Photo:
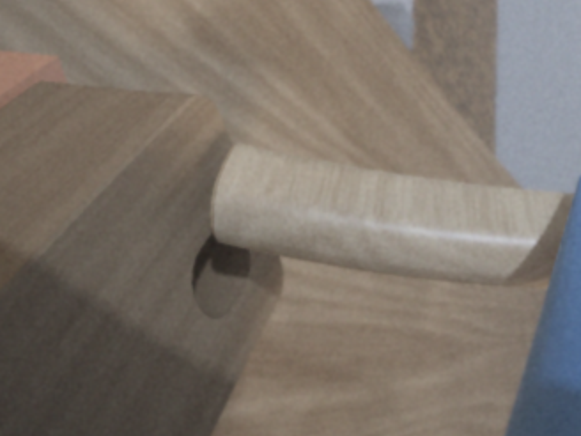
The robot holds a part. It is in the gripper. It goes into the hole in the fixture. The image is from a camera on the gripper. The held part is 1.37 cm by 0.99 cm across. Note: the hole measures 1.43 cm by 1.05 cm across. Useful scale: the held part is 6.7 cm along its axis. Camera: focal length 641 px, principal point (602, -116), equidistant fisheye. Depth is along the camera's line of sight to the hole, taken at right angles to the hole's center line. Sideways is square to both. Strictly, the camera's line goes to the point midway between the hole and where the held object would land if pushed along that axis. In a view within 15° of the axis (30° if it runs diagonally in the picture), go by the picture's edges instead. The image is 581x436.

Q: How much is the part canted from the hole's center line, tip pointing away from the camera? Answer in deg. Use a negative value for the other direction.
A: -22

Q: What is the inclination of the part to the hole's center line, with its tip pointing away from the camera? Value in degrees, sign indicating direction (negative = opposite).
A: -22

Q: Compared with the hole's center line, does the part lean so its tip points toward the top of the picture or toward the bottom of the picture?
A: up

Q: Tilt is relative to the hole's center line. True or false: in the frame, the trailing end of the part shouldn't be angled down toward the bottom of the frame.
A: True

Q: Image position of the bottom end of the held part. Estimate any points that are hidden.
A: (224, 190)

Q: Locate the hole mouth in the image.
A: (222, 269)

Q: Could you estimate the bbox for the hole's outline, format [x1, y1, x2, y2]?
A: [191, 220, 250, 318]

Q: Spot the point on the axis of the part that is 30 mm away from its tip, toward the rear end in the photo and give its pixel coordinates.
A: (469, 233)

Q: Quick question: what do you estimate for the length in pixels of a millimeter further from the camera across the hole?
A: 4.4

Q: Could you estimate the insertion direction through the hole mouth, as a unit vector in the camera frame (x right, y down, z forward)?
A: [-1.00, 0.09, 0.01]

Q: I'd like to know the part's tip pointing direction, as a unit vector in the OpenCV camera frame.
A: [-0.95, -0.19, -0.25]

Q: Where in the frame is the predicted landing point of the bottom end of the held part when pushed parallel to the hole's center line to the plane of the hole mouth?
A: (199, 187)

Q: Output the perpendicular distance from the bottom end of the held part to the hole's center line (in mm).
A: 12 mm

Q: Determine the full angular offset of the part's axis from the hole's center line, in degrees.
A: 23 degrees
